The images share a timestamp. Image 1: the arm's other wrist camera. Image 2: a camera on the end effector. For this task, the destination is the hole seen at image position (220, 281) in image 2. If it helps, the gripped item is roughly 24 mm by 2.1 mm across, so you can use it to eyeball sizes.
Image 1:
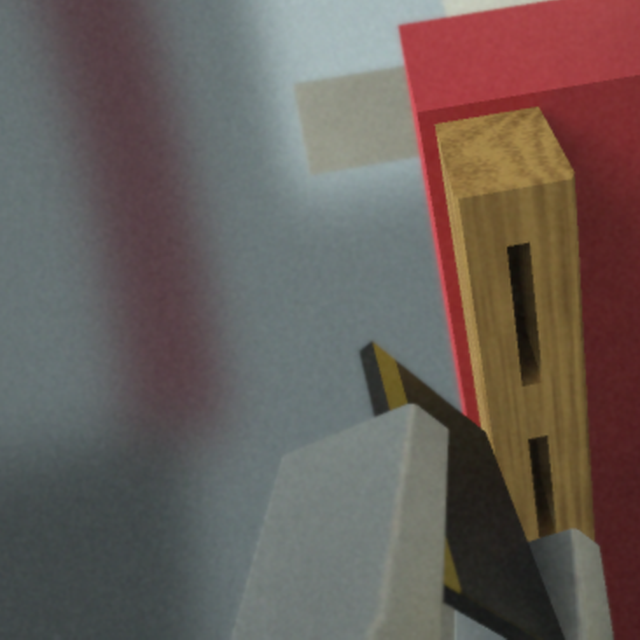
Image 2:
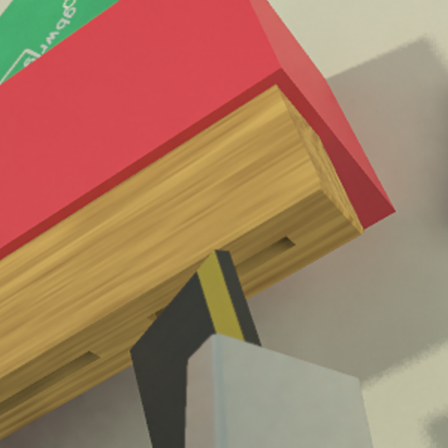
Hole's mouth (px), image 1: (525, 318)
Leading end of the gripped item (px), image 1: (425, 392)
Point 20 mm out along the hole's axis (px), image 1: (560, 423)
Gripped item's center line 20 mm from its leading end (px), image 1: (466, 522)
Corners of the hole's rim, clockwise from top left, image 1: (506, 246), (529, 242), (542, 382), (522, 386)
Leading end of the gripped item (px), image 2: (175, 302)
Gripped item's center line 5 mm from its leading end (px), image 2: (185, 338)
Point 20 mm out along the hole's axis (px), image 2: (257, 404)
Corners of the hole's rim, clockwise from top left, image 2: (146, 317), (286, 235), (295, 245), (158, 324)
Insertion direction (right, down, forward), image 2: [-0.24, -0.69, 0.68]
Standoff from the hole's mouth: 10.3 mm
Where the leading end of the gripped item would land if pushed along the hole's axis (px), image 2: (160, 239)
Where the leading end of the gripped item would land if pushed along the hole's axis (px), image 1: (418, 340)

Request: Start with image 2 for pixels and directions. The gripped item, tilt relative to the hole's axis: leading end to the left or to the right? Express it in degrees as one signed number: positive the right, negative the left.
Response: -1

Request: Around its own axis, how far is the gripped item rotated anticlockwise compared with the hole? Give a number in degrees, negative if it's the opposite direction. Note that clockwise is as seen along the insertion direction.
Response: 30

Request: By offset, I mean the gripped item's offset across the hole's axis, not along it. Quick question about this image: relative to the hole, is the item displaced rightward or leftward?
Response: It's displaced leftward.

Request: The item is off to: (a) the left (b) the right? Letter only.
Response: a

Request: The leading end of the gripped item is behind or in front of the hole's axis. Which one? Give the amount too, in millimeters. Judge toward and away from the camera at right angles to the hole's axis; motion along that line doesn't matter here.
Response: 13.7 mm in front

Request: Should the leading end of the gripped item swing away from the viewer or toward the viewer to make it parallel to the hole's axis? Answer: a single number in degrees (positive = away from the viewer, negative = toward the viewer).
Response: 7

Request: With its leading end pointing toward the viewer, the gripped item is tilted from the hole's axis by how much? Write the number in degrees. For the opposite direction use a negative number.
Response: 7

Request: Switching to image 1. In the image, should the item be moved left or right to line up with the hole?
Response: Right

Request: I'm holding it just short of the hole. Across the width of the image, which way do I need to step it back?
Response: To the right.
